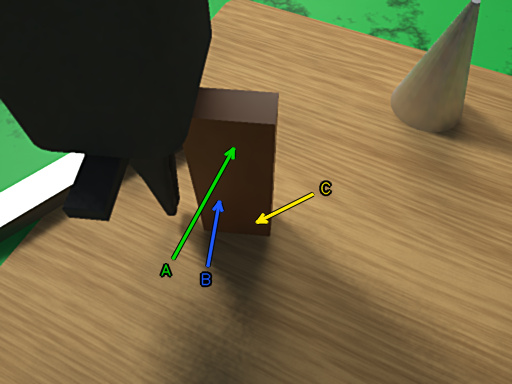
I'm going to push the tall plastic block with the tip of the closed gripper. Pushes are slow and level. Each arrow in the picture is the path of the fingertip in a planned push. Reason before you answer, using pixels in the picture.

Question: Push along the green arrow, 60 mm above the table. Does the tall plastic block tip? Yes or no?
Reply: Center of mass: [234, 174]
Path: [173, 258] to [233, 149]
The push is 60 mm up, and the edge of the base is 8 mm past the center of mass.
Tipping takes table friction over about 0.1, and most tables have more.
Answer: Yes
